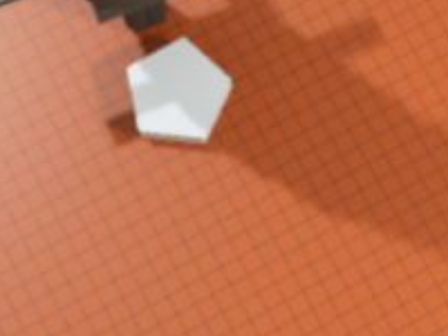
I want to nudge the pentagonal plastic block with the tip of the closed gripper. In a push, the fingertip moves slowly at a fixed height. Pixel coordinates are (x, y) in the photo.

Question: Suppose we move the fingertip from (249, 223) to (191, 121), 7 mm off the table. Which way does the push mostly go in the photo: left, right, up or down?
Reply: up

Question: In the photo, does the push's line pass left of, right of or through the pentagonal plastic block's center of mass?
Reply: Through it

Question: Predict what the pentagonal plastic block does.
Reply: It slides along with almost no turn.
